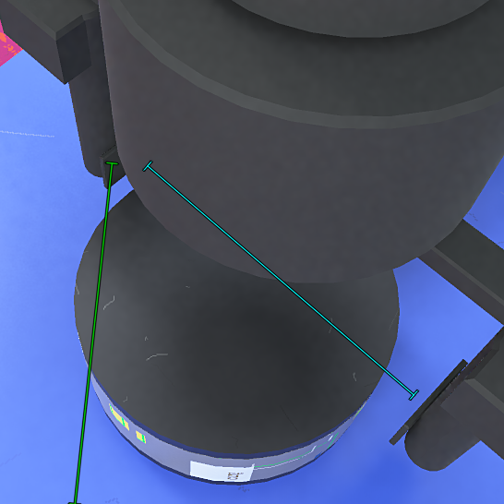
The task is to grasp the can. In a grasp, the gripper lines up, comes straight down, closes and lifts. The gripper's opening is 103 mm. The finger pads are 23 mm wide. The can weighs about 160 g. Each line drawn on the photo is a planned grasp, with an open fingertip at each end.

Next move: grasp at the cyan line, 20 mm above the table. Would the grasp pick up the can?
Yes
